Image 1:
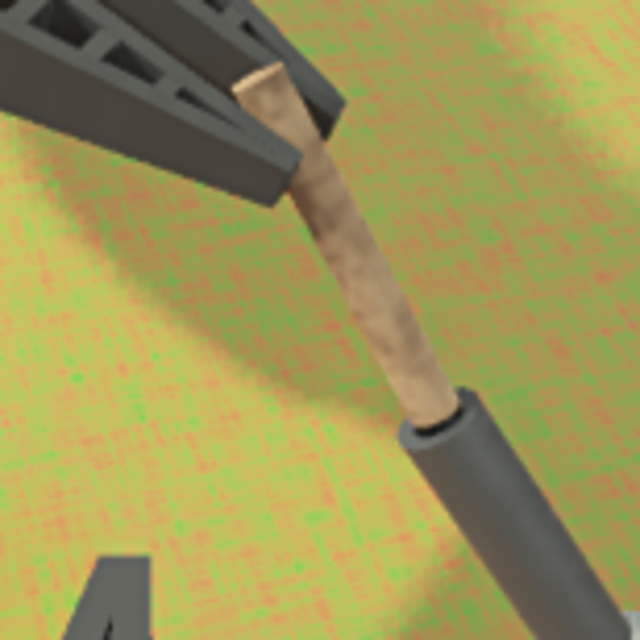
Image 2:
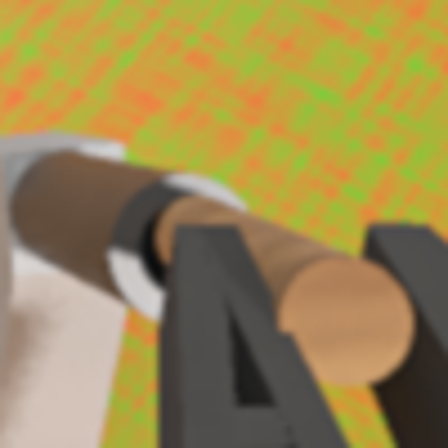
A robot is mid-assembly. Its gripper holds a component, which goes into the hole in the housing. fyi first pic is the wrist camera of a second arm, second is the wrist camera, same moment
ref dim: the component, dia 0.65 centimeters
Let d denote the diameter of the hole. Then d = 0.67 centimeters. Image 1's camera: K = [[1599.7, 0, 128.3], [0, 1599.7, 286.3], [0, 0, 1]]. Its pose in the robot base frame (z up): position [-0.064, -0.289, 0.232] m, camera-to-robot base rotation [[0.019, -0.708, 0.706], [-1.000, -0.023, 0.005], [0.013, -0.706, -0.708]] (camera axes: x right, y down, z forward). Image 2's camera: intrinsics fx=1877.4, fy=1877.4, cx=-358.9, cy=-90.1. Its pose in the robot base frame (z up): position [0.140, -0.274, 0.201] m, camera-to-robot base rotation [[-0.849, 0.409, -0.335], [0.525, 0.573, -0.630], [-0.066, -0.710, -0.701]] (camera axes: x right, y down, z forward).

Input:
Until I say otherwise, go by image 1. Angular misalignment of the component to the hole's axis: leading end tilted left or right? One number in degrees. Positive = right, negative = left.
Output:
-6
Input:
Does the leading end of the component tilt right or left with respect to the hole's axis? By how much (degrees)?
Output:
Left, 6°
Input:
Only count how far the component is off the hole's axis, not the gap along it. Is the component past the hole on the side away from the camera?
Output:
No
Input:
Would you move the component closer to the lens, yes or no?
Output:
No
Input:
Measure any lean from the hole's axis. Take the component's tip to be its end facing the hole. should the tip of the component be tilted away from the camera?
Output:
yes
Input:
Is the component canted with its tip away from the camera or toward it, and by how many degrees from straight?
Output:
Tip toward the camera, 5°
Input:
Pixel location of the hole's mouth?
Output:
(437, 418)
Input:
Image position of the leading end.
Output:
(435, 411)
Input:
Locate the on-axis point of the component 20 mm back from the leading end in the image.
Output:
(363, 275)
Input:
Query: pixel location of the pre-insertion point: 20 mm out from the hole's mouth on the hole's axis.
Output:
(355, 296)
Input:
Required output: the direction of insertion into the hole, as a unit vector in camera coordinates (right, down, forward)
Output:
[0.56, 0.76, 0.32]
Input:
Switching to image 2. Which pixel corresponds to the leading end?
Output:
(201, 238)
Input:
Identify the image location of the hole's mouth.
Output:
(185, 250)
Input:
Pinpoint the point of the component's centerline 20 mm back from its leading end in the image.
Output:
(248, 265)
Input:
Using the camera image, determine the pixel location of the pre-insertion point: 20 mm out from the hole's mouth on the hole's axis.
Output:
(270, 280)
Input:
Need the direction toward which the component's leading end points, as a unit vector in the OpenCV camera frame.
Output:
[0.14, 0.08, 0.99]
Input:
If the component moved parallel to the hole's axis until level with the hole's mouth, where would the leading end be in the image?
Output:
(194, 236)
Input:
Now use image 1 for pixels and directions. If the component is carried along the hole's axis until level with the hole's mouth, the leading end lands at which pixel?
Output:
(441, 421)
